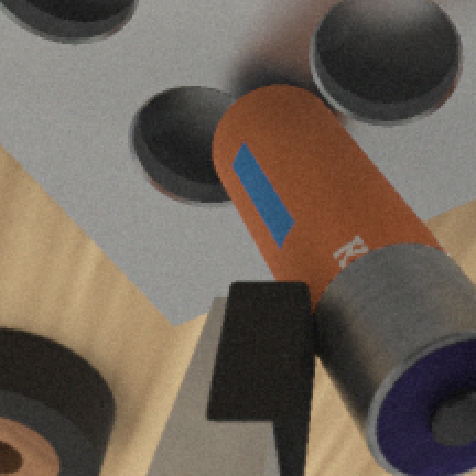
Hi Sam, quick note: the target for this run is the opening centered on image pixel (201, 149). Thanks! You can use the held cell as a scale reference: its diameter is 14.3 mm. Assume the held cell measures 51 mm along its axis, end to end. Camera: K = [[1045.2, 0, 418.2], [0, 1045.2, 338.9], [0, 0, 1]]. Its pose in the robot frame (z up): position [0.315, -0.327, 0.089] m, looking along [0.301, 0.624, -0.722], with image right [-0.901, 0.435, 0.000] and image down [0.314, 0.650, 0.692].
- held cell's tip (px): [275, 145]
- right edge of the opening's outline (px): [268, 166]
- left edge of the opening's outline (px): [132, 132]
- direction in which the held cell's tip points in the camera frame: [-0.38, -0.54, 0.75]
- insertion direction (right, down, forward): [0.00, -0.69, 0.72]
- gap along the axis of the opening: 3.4 mm
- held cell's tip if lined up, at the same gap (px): [197, 166]
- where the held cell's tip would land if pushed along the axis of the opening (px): [278, 128]
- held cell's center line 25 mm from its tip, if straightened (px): [248, 294]
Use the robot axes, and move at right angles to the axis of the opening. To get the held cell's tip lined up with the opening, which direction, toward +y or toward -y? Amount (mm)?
1.4 mm -y
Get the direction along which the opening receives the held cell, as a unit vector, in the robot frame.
[0.00, 0.00, -1.00]
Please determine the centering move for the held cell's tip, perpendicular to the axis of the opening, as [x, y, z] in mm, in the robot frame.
[9.4, -1.4, 0.0]
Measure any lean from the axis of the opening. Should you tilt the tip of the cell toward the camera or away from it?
toward
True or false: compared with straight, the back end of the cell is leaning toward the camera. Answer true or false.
true
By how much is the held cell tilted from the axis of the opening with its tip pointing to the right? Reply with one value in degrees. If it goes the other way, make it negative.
-19
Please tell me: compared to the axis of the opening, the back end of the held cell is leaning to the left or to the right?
right
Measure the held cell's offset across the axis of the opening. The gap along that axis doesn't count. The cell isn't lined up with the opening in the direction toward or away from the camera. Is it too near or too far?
Too near
